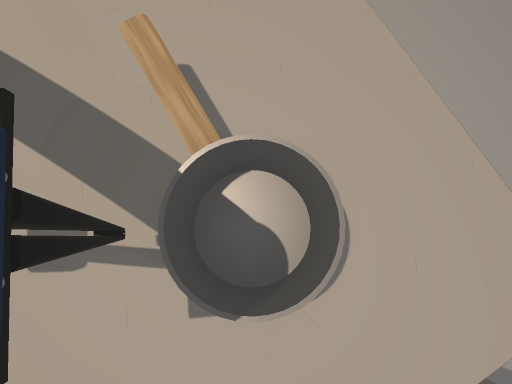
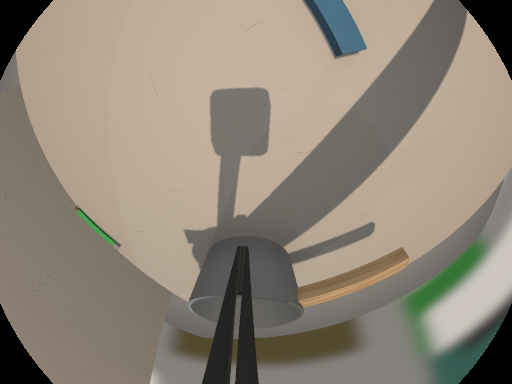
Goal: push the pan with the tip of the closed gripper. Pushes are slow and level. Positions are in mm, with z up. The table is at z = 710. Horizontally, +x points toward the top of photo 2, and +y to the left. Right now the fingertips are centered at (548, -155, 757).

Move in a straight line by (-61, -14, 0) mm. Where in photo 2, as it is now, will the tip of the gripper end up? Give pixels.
(261, 287)

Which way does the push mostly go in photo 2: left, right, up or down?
down

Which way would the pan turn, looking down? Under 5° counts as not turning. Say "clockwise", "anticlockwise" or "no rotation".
clockwise

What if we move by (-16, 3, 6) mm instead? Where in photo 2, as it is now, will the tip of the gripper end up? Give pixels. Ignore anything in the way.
(240, 268)

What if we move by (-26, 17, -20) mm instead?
(227, 248)

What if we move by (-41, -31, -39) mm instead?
(278, 244)

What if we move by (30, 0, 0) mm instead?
(240, 215)
